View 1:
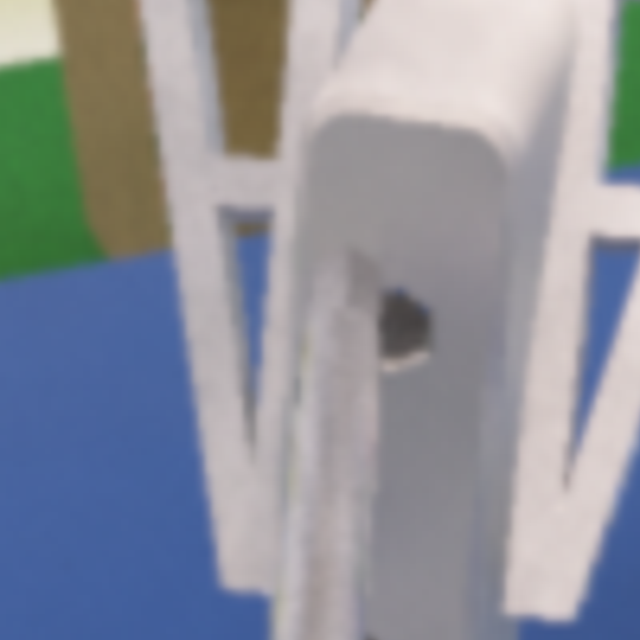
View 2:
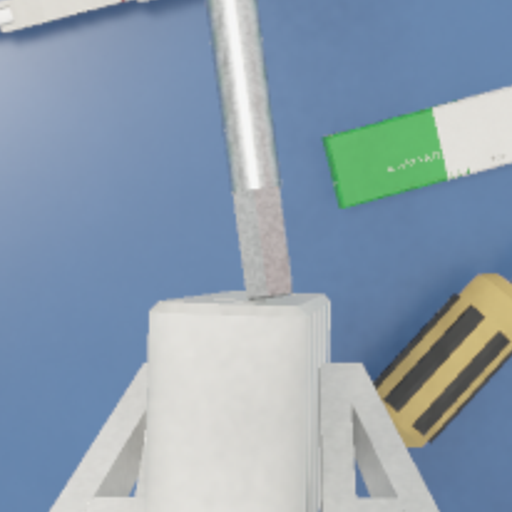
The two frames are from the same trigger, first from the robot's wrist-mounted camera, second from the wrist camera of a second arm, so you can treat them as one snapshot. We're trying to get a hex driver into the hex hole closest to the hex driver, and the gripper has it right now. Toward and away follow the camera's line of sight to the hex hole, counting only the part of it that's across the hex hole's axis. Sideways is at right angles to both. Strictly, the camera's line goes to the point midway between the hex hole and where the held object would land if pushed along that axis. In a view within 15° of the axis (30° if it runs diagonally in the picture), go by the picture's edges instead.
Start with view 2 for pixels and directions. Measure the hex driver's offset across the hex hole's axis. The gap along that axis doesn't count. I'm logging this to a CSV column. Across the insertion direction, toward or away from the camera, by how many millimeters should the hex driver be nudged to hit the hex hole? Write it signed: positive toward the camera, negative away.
-3
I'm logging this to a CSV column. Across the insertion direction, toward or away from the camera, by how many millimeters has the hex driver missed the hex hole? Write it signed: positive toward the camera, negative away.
3
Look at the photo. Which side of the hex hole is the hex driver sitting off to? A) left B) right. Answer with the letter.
B
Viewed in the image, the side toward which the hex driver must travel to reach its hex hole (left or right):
Left
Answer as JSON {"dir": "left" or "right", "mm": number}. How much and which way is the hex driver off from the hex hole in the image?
{"dir": "right", "mm": 3}
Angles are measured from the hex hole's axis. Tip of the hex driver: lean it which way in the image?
Left
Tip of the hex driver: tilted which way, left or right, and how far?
9° to the right
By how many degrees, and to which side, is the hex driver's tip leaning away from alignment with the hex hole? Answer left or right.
9 degrees, right
